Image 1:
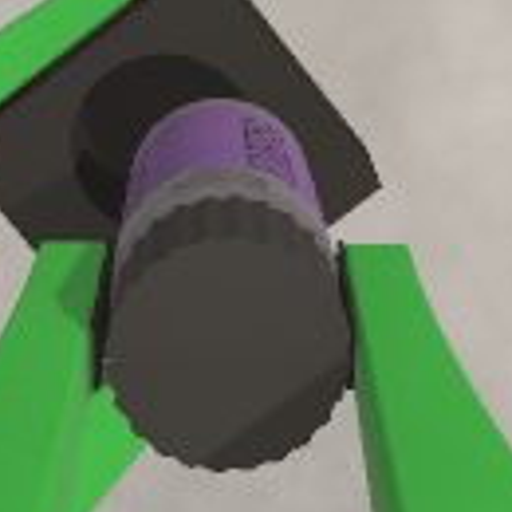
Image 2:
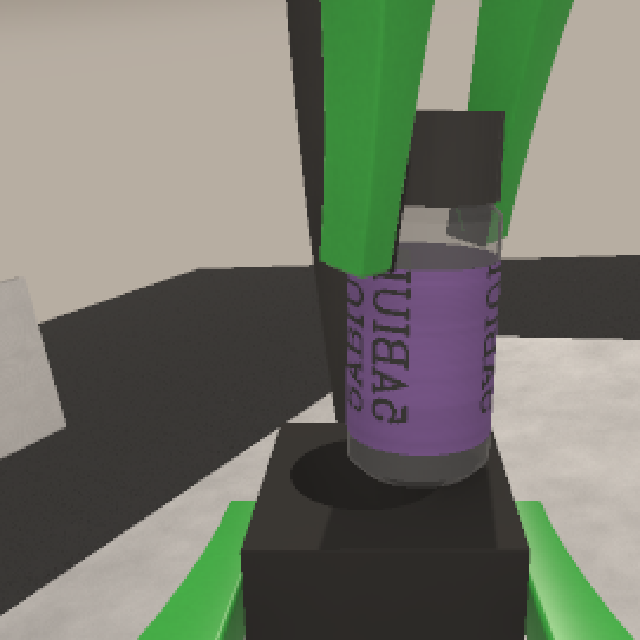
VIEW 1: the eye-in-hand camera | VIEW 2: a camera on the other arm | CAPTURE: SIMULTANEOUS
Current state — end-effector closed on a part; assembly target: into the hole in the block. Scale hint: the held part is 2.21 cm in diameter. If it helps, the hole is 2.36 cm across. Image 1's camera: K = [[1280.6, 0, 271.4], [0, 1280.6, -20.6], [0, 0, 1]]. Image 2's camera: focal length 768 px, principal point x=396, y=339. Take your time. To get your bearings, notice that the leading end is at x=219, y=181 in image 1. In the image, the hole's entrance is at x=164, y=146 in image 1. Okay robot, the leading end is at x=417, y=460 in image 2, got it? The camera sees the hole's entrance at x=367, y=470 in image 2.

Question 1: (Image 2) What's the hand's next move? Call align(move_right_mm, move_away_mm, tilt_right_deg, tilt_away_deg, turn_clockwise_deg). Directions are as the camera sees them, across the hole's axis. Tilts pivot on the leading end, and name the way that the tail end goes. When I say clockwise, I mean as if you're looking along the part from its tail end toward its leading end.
align(-7.7, -2.7, -1, -1, 0)
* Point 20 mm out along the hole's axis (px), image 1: x=155, y=192
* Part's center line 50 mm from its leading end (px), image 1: x=228, y=343
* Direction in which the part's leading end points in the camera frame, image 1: [-0.06, -0.13, 0.99]
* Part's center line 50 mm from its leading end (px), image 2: x=427, y=130
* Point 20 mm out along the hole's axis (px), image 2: x=366, y=347
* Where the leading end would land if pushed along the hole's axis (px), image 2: x=417, y=462
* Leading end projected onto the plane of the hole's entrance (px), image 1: x=219, y=180

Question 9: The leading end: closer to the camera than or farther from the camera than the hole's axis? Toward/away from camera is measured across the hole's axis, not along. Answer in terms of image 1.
Farther

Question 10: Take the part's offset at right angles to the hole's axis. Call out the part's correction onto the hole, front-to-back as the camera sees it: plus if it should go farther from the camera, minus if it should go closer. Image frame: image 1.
-4 mm
